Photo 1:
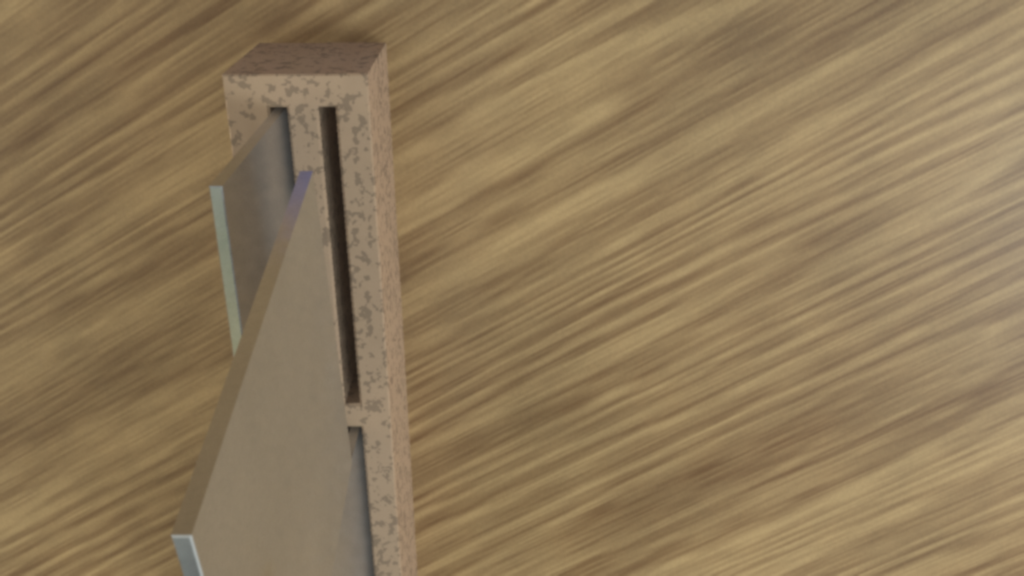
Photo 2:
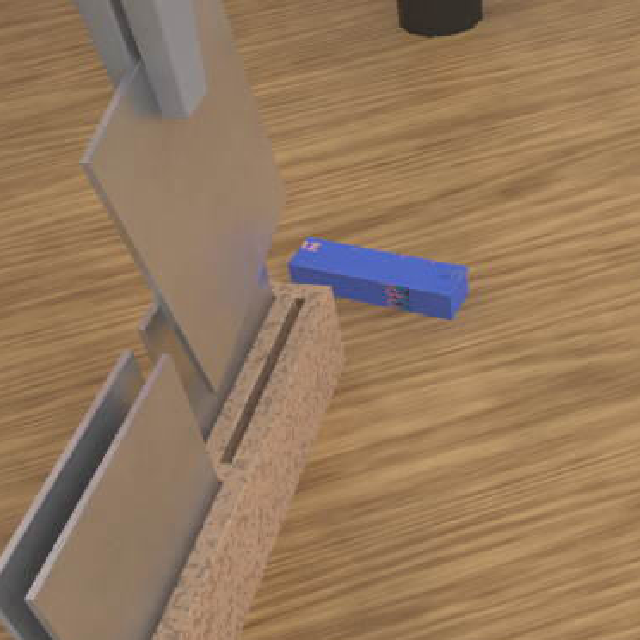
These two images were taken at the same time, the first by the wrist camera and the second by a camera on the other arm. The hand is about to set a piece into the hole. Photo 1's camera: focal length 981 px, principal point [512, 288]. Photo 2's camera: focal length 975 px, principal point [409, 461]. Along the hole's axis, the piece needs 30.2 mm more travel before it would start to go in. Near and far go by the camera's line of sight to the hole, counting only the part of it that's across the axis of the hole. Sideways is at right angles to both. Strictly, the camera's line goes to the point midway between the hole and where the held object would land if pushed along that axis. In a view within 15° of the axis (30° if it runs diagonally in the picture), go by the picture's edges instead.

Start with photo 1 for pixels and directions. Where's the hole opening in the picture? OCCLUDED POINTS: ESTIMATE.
[340, 266]
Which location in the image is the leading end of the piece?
[329, 331]
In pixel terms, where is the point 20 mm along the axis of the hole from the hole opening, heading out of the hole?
[323, 308]
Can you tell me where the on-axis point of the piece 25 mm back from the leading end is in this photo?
[305, 428]
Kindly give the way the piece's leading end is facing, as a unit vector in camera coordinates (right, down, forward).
[0.00, -0.59, 0.81]
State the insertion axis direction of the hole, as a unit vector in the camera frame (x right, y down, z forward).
[0.00, -0.42, 0.91]
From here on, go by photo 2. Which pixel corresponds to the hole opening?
[264, 372]
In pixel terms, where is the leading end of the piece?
[250, 289]
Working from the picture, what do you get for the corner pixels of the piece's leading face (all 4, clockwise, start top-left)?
[280, 199], [287, 199], [217, 391], [209, 391]
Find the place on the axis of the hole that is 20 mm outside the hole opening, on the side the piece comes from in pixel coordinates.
[249, 319]
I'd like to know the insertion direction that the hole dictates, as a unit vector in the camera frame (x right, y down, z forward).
[0.10, 0.66, 0.75]
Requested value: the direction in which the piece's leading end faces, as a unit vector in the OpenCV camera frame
[0.14, 0.50, 0.85]
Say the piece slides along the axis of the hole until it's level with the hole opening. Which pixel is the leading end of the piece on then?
[274, 372]
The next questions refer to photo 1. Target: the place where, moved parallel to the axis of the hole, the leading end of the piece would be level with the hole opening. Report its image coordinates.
[353, 264]
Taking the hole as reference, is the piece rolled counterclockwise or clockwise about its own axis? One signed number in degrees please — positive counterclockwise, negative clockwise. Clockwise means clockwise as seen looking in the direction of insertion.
-0.3
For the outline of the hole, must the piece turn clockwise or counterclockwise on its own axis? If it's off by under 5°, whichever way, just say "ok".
ok
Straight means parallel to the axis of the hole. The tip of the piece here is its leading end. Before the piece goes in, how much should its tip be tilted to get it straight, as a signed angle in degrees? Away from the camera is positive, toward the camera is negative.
+10.0°
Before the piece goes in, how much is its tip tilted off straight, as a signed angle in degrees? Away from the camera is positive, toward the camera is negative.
-10.0°
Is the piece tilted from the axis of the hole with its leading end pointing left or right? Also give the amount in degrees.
4.2° left
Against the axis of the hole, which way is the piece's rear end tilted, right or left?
Right
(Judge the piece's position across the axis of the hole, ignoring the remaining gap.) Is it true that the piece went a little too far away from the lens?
No
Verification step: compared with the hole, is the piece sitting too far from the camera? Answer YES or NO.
NO
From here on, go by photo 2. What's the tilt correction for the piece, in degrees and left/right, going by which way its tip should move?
5.3° left
